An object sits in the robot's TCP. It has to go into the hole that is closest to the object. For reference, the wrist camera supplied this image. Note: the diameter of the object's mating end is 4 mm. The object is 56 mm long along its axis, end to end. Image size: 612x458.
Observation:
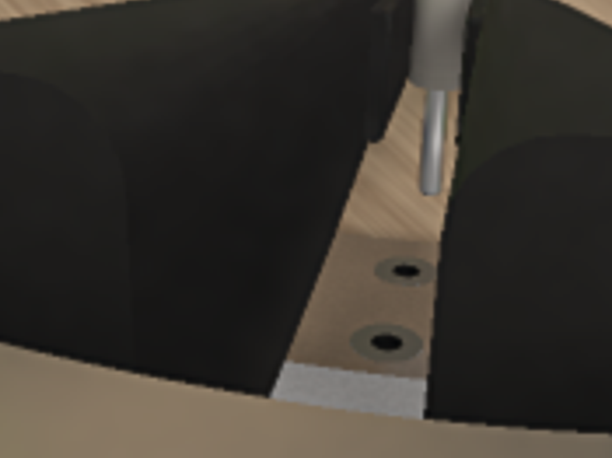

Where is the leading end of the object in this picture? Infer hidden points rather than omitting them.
[429, 192]

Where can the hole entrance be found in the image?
[406, 271]

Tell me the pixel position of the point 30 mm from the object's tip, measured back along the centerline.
[443, 4]

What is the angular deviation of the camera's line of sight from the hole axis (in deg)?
62°

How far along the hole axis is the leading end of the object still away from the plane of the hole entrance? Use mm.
15.4 mm

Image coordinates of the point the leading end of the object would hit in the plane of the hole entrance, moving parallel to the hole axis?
[422, 279]

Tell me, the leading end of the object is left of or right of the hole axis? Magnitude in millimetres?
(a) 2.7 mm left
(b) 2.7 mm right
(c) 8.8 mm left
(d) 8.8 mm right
b

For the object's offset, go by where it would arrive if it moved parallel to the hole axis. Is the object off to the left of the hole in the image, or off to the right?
It's off to the right.

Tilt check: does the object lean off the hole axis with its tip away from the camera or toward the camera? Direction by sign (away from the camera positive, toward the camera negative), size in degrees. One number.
0

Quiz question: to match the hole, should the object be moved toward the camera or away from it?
Away from it

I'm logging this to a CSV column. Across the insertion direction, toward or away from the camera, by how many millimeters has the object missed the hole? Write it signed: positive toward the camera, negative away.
2.4

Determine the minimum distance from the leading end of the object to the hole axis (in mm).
3.6 mm
